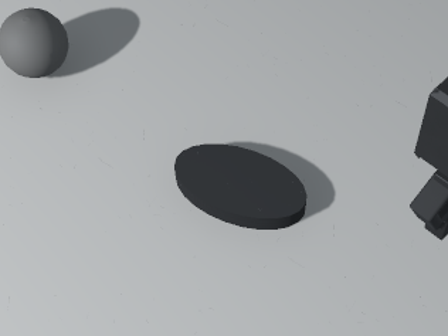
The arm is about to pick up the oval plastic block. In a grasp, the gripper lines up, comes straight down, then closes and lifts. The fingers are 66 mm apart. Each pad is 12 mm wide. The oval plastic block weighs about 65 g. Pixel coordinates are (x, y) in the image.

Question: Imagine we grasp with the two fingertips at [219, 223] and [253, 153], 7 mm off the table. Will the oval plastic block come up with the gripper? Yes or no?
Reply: Yes
